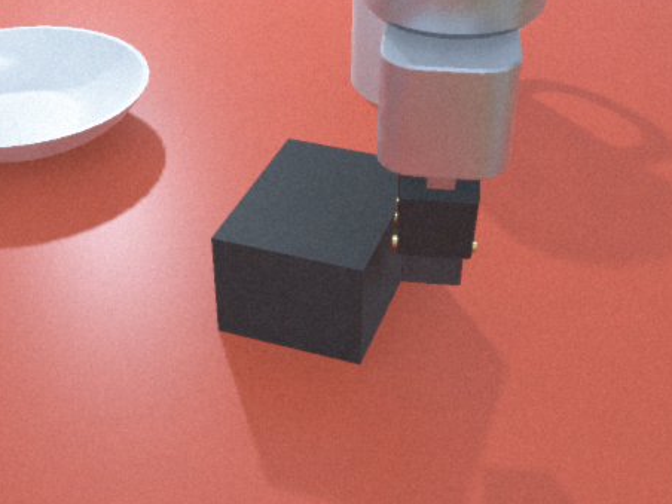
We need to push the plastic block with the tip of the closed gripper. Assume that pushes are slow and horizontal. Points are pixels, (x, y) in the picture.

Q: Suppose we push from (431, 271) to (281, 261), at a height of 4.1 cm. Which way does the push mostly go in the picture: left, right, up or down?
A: left

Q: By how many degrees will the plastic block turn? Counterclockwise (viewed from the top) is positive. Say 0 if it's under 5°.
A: -44
